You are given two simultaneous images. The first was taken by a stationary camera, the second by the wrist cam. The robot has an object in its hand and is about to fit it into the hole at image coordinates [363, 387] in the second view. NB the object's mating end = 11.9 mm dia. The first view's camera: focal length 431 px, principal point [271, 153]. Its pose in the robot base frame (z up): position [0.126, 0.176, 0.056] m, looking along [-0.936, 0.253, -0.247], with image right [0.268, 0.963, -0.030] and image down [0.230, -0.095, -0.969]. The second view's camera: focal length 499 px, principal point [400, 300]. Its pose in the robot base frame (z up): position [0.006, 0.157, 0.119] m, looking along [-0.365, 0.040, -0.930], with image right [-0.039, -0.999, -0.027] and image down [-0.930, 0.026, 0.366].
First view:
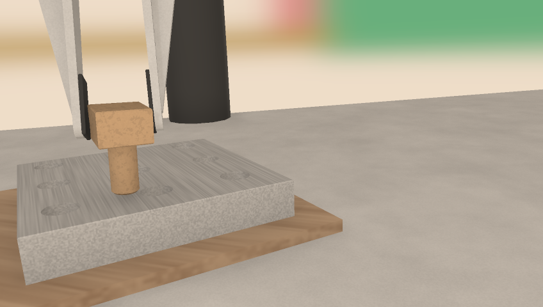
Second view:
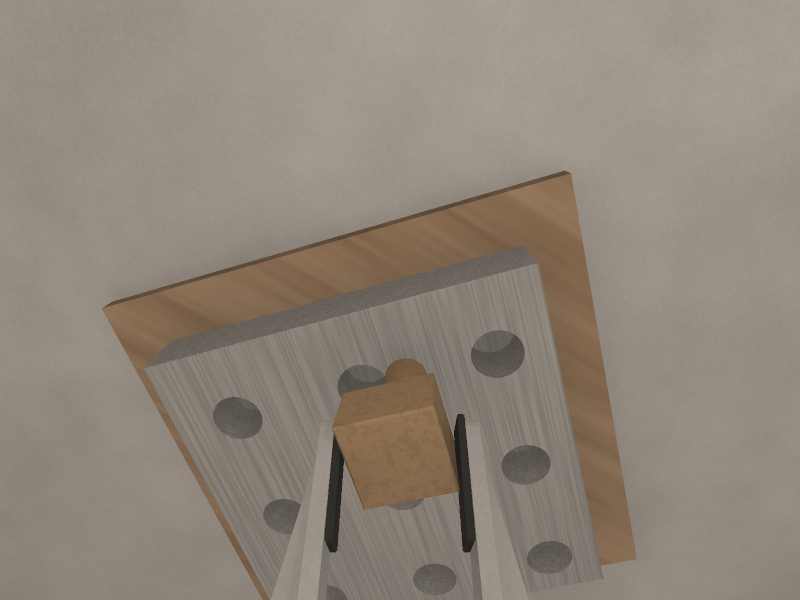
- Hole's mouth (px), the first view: [156, 190]
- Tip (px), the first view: [125, 191]
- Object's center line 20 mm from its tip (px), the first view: [122, 147]
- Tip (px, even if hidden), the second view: [406, 375]
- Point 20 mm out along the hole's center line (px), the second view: [355, 428]
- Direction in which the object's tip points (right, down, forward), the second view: [0.07, -0.34, 0.94]
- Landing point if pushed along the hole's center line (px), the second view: [406, 370]
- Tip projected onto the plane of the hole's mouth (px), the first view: [126, 197]
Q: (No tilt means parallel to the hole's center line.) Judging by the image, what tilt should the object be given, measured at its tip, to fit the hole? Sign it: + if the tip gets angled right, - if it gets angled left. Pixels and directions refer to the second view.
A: -2°
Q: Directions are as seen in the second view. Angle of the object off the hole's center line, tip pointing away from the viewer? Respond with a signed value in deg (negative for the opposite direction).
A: 1
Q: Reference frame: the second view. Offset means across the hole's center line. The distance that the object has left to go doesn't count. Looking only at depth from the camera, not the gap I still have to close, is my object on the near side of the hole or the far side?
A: It's on the near side.
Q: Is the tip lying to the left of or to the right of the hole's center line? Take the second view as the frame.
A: Right
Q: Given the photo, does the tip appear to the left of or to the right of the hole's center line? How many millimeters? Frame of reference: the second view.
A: 12.1 mm right
